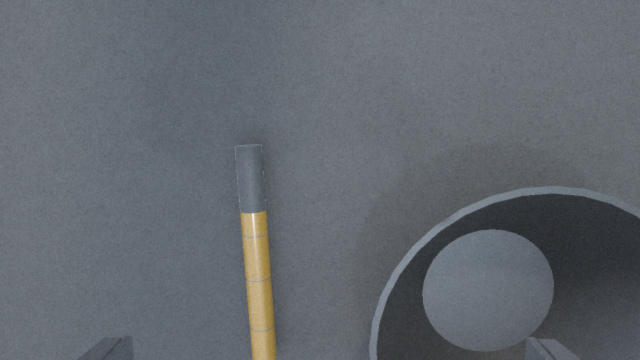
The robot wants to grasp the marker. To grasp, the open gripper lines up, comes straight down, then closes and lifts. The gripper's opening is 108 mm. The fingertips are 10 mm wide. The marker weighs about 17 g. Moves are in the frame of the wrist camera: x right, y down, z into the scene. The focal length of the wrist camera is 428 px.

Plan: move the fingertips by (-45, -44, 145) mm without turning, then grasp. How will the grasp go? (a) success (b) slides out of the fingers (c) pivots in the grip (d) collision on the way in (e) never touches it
a

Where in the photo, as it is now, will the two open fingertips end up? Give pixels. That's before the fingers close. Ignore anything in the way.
(163, 186) and (338, 185)

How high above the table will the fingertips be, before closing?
6 mm
